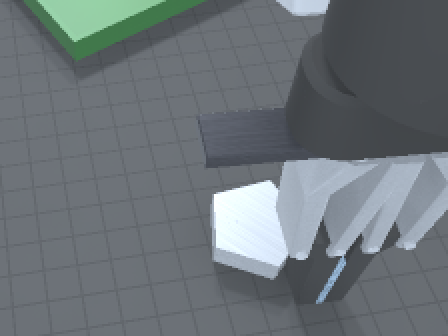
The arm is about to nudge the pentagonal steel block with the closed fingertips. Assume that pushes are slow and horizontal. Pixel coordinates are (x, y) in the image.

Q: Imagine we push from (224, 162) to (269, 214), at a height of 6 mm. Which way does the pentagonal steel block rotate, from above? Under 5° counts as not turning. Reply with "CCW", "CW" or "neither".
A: CW
